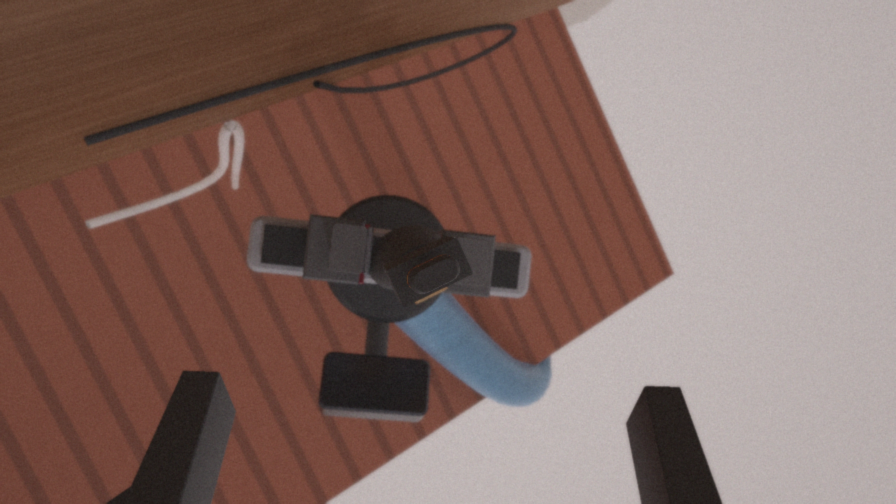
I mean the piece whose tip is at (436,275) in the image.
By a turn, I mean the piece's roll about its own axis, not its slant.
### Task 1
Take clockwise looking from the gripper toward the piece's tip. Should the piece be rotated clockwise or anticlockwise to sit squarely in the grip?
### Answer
Anticlockwise
